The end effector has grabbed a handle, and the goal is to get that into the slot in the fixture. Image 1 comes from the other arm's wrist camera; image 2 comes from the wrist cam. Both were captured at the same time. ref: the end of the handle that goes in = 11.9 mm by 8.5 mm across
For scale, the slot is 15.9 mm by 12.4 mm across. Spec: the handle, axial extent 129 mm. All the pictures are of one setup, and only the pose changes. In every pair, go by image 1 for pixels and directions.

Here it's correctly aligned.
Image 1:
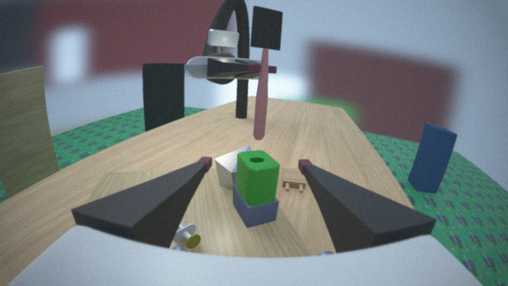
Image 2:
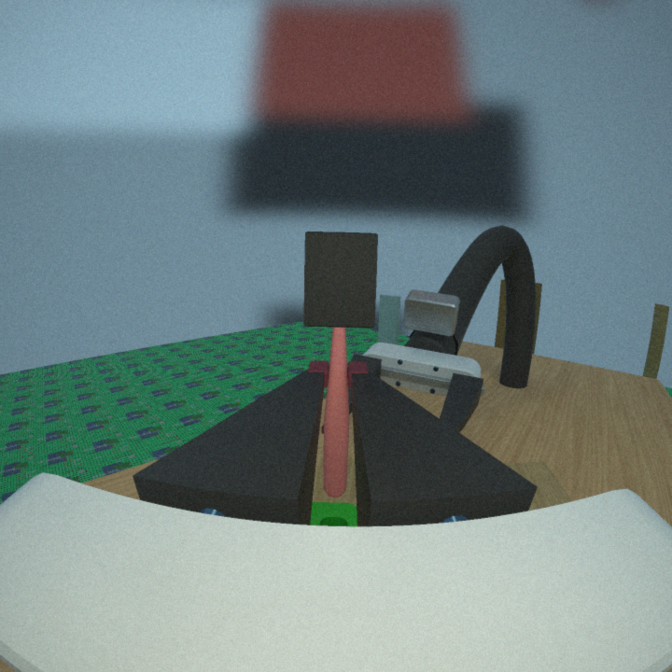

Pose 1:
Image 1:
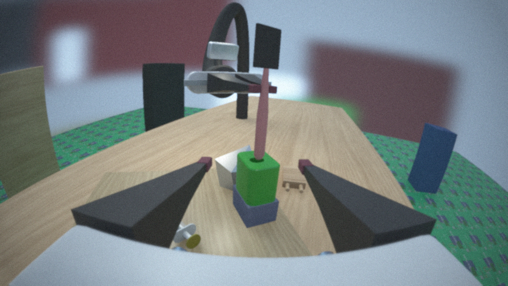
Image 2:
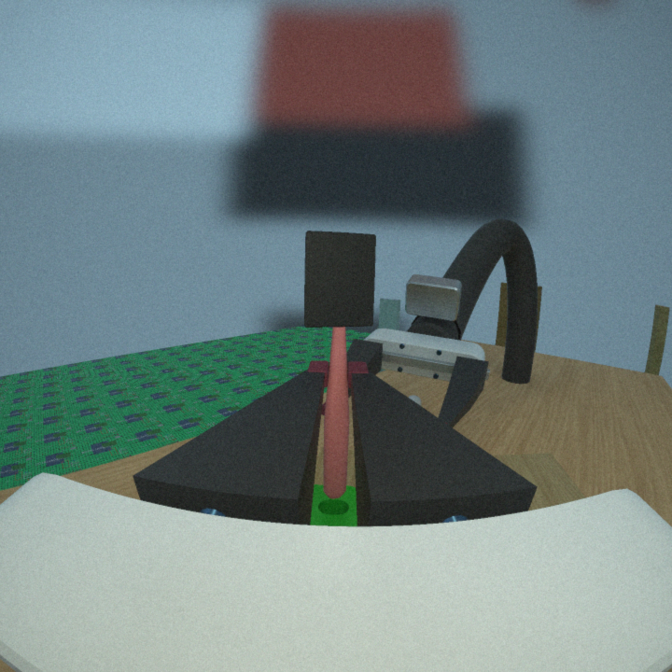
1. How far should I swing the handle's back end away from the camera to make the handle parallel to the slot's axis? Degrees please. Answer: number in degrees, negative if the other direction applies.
0

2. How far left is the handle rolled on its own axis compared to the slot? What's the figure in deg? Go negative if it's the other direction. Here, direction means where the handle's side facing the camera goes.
-16

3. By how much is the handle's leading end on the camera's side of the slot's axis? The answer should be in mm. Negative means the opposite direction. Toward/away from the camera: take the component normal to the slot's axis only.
4.4

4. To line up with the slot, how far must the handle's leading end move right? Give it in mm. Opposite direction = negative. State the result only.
-1.9
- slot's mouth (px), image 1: (256, 159)
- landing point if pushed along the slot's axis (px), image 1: (258, 161)
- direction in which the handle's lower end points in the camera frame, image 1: [-0.07, 0.94, 0.35]

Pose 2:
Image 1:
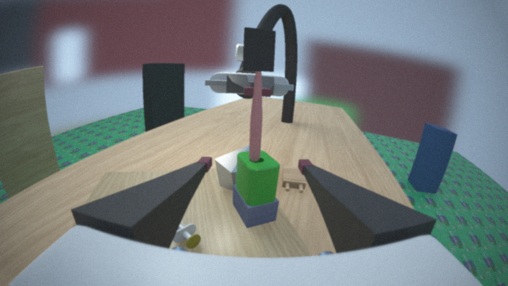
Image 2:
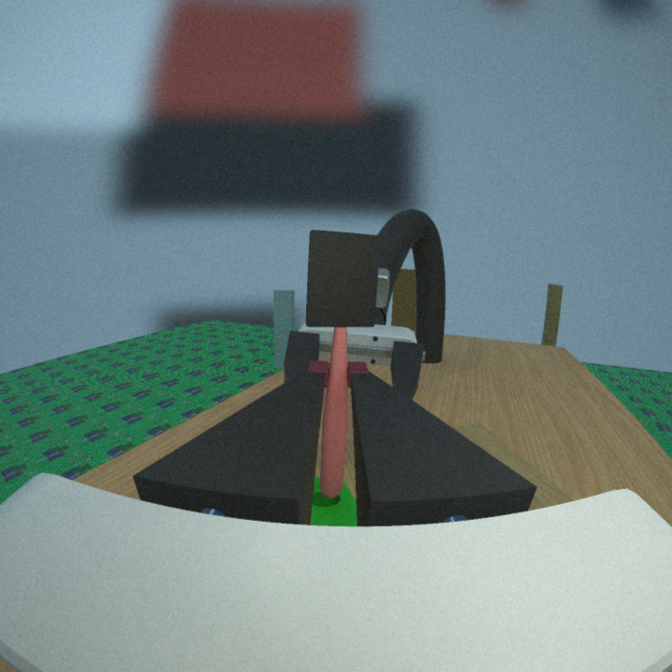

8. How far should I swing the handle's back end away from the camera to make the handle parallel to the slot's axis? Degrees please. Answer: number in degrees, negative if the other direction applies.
1

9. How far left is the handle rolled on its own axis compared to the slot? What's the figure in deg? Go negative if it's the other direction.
3

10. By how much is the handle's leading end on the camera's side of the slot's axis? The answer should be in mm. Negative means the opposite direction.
2.9

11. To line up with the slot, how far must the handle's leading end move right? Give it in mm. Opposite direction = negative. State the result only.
2.5
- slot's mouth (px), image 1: (256, 159)
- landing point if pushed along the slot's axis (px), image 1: (254, 160)
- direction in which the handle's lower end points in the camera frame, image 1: [-0.04, 0.93, 0.36]

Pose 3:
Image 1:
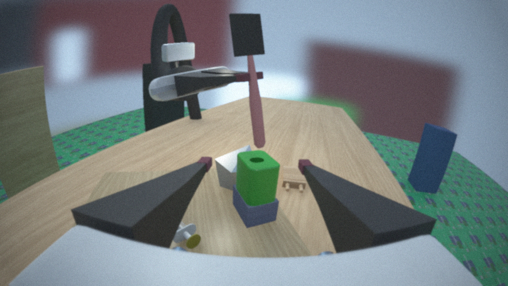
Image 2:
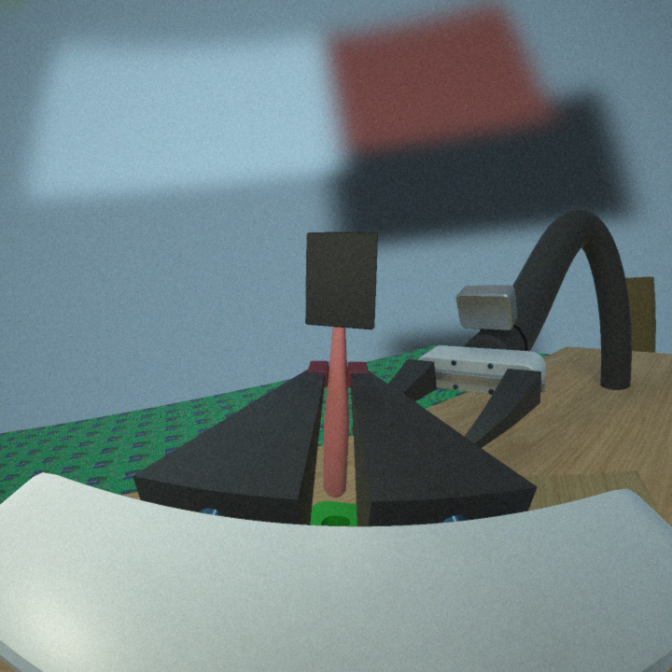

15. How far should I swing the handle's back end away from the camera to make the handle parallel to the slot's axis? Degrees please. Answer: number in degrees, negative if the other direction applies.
2

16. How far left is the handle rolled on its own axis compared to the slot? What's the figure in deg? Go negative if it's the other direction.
-4

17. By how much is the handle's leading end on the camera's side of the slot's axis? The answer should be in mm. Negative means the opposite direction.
4.0

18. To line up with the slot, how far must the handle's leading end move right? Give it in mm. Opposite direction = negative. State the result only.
-2.3
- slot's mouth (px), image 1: (256, 159)
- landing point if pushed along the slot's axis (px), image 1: (259, 161)
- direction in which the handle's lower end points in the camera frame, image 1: [0.11, 0.92, 0.37]

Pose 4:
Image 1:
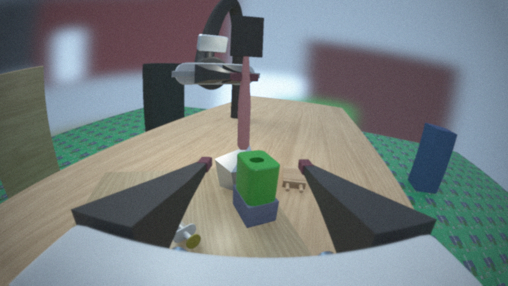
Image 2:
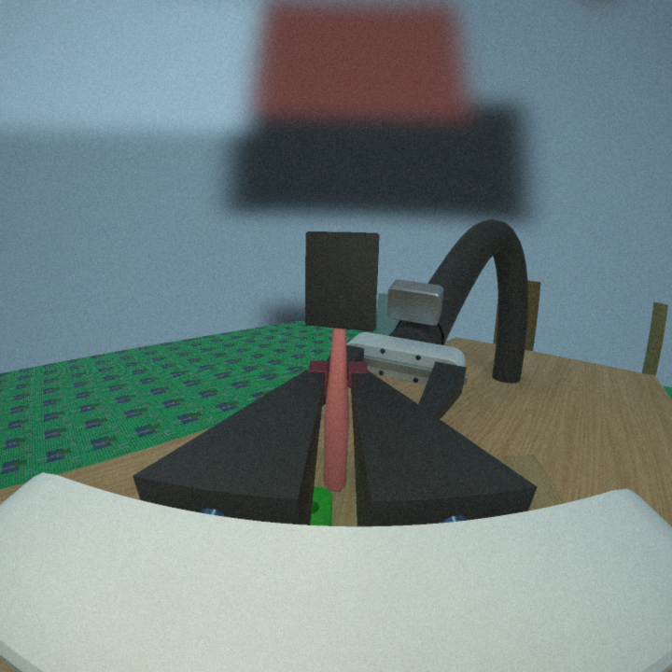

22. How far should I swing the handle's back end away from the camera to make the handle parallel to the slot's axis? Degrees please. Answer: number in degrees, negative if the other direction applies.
-3

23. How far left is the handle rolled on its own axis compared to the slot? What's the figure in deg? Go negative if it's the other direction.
15

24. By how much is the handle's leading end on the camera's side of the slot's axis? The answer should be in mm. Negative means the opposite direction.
7.3

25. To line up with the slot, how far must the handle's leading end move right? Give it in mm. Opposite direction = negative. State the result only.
14.5
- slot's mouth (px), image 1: (256, 159)
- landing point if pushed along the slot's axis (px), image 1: (242, 162)
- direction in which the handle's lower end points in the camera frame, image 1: [-0.04, 0.96, 0.29]

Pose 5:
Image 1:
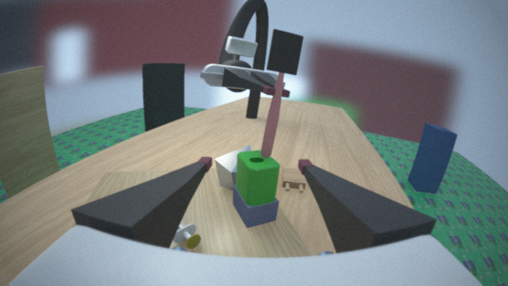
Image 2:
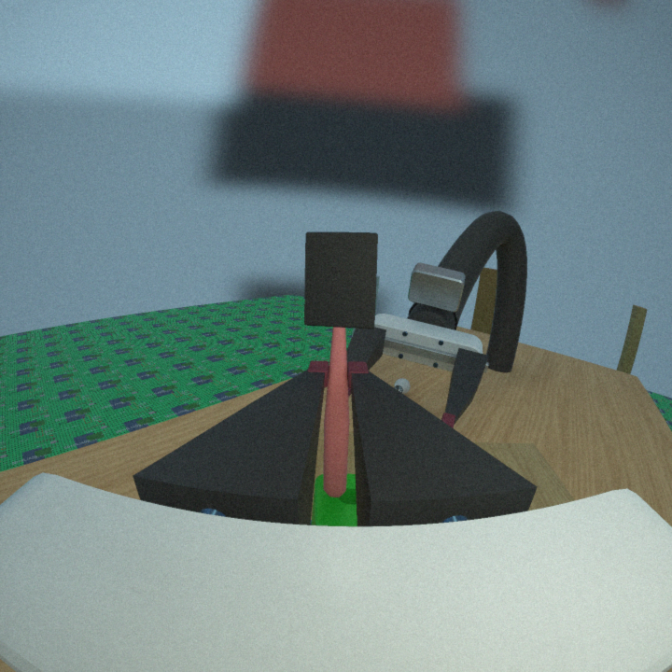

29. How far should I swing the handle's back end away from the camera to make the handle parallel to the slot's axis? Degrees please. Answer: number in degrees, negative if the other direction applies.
1

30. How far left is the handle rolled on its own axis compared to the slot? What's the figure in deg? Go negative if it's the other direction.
12

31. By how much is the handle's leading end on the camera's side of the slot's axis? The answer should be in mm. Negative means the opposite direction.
-5.1

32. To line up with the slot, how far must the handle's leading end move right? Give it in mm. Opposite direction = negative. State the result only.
-8.4
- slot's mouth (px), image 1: (256, 159)
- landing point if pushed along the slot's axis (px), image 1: (265, 158)
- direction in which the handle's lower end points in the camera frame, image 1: [-0.16, 0.91, 0.37]
